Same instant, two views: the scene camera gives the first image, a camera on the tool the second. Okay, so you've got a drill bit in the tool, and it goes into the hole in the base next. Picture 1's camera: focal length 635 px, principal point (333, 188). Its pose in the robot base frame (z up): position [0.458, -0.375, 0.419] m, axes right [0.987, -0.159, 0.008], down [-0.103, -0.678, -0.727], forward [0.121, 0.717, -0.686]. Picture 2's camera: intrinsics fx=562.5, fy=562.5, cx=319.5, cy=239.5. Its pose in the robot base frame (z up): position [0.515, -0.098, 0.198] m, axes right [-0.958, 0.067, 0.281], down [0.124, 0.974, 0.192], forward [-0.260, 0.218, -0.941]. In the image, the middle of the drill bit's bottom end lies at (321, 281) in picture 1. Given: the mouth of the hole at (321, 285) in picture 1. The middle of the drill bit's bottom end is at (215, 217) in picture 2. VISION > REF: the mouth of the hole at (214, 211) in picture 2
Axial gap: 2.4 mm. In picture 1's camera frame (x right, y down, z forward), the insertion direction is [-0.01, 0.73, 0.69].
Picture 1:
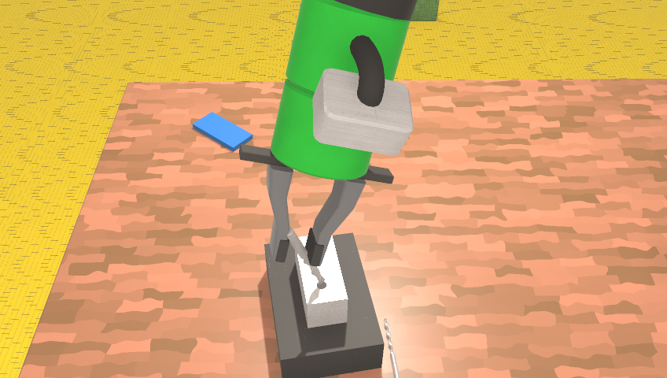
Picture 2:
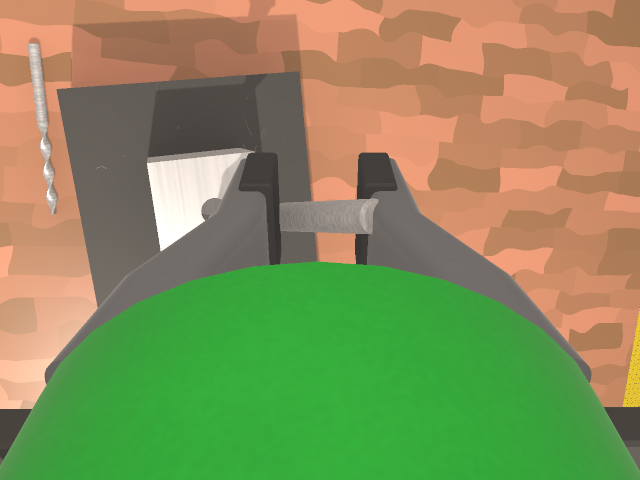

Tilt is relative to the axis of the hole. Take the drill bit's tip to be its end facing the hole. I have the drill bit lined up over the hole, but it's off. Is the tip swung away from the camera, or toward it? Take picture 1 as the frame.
Away from the camera.

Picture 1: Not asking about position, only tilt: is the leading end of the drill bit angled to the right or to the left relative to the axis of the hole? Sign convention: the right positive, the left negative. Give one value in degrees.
18

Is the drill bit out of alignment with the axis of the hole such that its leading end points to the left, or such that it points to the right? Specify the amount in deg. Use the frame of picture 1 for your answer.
18° right

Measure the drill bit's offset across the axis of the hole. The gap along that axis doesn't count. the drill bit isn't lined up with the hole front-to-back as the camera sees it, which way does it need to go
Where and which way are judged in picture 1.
forward, toward the camera

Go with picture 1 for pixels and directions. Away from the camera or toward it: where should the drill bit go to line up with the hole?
Toward it
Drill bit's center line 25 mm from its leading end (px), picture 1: (311, 265)
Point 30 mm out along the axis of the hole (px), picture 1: (321, 259)
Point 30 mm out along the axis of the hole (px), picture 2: (227, 228)
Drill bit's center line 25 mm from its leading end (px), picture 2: (254, 217)
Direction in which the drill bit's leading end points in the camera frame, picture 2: [-0.56, -0.03, 0.83]
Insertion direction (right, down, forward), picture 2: [-0.28, -0.19, 0.94]
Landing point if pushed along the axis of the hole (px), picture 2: (214, 216)
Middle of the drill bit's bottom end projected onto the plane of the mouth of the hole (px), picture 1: (321, 283)

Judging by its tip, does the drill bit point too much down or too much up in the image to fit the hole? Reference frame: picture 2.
down

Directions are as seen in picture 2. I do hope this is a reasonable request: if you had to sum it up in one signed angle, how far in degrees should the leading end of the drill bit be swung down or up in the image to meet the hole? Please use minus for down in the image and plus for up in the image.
+8°

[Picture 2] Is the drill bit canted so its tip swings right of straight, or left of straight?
Left

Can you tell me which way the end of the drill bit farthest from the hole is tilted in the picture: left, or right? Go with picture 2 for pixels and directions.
Right
